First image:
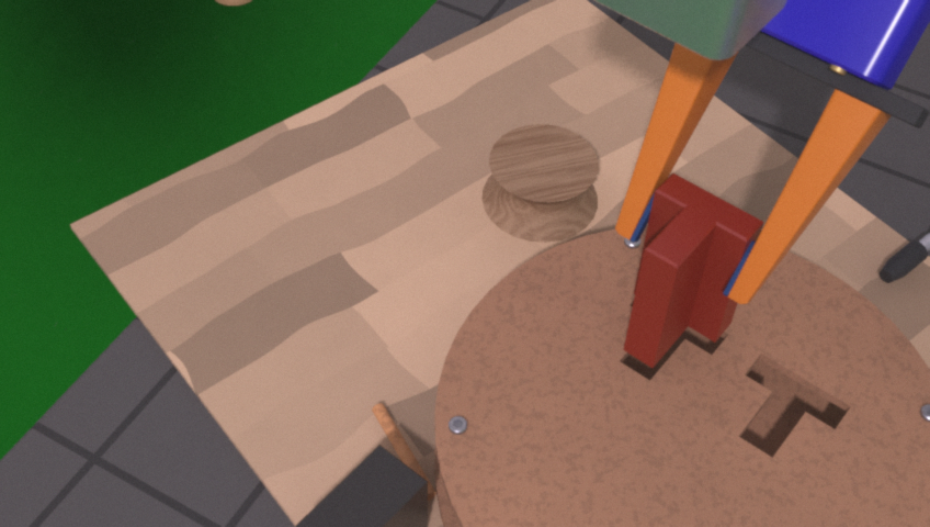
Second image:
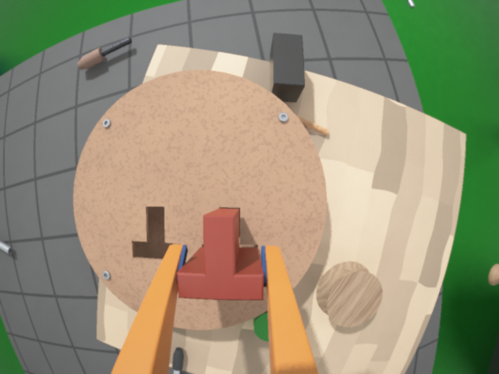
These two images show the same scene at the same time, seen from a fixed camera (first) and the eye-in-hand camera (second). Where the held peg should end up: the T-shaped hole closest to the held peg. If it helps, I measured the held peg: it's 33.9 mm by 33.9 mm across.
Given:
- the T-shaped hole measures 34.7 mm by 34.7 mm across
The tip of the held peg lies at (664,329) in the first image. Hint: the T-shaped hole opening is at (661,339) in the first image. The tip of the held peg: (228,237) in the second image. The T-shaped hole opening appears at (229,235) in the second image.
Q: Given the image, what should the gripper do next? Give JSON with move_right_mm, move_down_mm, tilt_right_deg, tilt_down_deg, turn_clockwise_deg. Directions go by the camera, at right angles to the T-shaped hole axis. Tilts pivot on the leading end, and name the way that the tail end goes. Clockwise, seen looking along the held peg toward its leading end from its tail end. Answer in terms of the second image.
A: {"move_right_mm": 0.1, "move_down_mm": 0.0, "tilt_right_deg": 0, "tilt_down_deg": 0, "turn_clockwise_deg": 0}
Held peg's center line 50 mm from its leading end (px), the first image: (688,235)
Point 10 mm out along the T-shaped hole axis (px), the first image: (665,322)
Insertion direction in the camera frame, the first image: [-0.02, 0.64, 0.77]
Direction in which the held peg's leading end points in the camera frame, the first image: [-0.02, 0.64, 0.77]
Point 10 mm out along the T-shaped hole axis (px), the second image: (228,238)
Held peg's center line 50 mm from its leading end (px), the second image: (220,257)
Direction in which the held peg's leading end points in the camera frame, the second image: [-0.03, 0.03, 1.00]
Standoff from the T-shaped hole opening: 6.0 mm
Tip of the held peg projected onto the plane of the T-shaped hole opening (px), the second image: (229,235)
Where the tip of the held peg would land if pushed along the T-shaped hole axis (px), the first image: (661,339)
